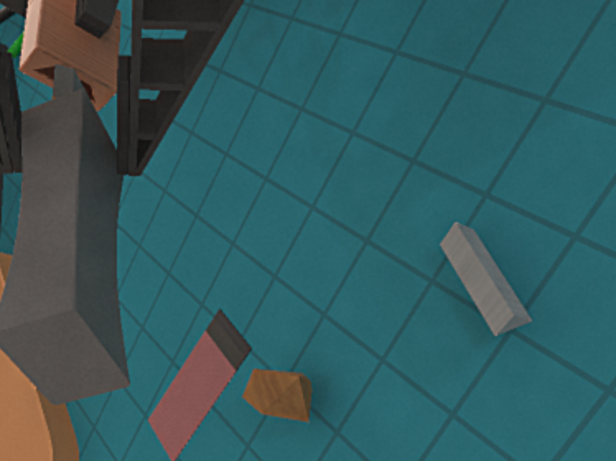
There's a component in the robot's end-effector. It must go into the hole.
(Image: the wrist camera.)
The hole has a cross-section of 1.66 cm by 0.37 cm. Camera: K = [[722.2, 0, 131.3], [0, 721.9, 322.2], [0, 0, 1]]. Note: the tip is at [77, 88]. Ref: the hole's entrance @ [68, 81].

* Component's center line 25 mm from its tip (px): [73, 156]
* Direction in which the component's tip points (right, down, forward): [-0.02, -0.77, 0.64]
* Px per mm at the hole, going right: 4.3
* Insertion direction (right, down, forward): [0.03, -0.88, 0.47]
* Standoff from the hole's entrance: 0.42 cm
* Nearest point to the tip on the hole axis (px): [67, 94]
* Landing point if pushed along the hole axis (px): [78, 75]
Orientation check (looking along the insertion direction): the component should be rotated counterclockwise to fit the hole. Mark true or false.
True
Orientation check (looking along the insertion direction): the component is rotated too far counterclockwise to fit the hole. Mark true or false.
False
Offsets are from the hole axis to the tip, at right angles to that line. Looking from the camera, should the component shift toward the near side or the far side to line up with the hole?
Far side
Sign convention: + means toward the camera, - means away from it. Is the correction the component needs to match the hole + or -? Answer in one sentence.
The correction is -.
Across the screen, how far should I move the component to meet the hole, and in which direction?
2.0 mm to the left
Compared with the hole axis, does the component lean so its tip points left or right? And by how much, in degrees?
1 degree left
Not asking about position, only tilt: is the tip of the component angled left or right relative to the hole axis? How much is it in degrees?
1 degree left
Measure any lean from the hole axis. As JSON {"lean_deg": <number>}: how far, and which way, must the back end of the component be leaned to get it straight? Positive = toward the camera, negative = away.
{"lean_deg": -12}
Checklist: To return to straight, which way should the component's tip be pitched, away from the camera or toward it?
The tip should be pitched 12° toward the camera.
